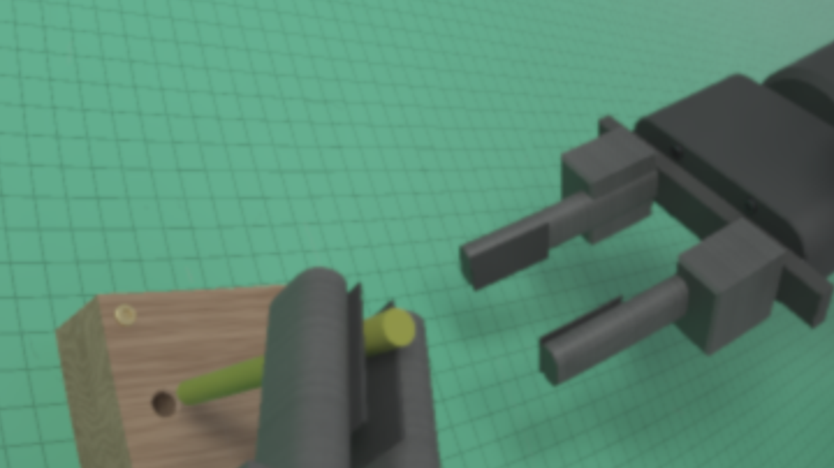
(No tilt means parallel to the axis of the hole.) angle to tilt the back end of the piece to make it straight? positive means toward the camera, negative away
-4.3°

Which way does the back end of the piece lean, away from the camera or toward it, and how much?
Toward the camera, 4.3 degrees.

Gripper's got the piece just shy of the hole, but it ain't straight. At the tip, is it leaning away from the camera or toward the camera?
Away

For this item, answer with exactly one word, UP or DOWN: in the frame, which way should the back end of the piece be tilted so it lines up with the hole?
UP

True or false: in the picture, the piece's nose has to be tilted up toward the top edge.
False
